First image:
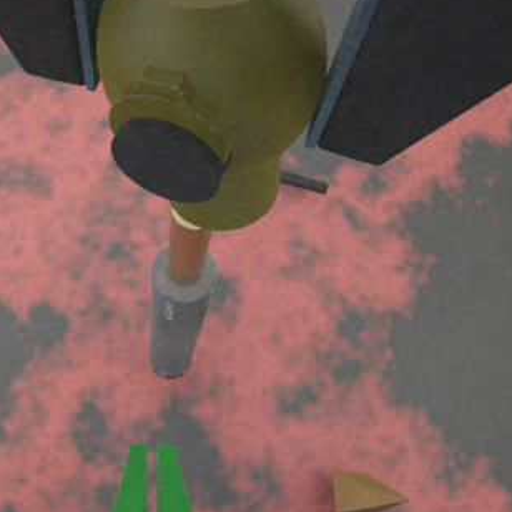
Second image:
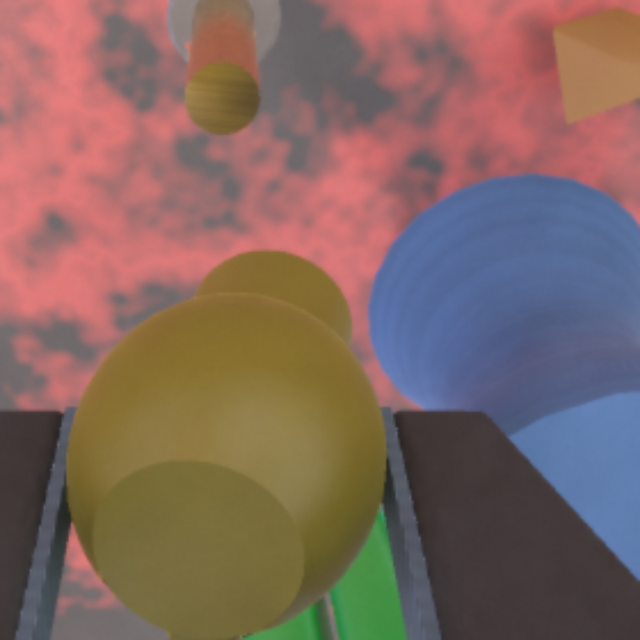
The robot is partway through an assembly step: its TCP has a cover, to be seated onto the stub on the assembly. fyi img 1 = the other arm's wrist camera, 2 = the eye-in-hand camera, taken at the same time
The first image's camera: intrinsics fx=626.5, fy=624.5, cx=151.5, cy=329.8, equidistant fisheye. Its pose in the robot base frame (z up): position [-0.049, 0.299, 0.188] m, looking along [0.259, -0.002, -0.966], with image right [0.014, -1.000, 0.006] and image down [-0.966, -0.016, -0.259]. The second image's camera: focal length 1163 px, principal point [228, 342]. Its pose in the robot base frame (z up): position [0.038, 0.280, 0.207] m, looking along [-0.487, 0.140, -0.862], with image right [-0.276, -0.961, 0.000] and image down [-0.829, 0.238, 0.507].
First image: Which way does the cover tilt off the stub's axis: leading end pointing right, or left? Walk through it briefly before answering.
Leading end at [222, 183]
20 mm back along its center line: [213, 71]
If it were straight, that would be at [243, 89]
The difference has a component of 32.3 px left
At about 10.12 px/mm, that's 32.3 / 10.12 = 3.2 mm
Its back end leans asin(3.2 / 20) = 9° that way, so its leading end points right
=> Right
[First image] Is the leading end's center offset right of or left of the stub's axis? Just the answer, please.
Right
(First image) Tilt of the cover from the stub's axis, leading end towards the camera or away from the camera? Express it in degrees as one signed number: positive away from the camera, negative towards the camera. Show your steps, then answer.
If it were straight, the cover would be seen about 29° from end-on
It's seen about 35° from end-on
Its back end leans 35 - 29 = 6° away from the camera, so its leading end points towards the camera
=> -6
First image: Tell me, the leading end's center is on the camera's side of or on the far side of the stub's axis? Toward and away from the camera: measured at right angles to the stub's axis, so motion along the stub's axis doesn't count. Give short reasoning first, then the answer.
The first image: leading end at [222, 183], stub at [194, 208]
The second image: leading end at [270, 325], stub at [222, 99]
Let g be the gap along the axis, d the offset away from the first image's camera, and s the offset to the right in the first image
s ≈ 3.3 mm
In the first image it looks 3.7 mm out along the axis: 0.45 g + 0.89 d - 0.03 s = 3.7
In the second image it looks 19.3 mm out along the axis: 0.32 g - 0.94 d - 0.11 s = 19.3
Solving: g = 29.8 mm, d = -10.8 mm
=> Camera's side
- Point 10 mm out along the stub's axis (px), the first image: [198, 182]
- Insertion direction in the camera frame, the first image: [-0.01, 0.26, 0.97]
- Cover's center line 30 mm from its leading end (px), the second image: [207, 519]
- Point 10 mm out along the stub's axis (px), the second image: [221, 132]
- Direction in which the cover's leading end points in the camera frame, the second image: [0.17, -0.43, 0.89]
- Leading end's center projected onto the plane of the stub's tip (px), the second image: [262, 190]
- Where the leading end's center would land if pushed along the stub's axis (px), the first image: [202, 267]
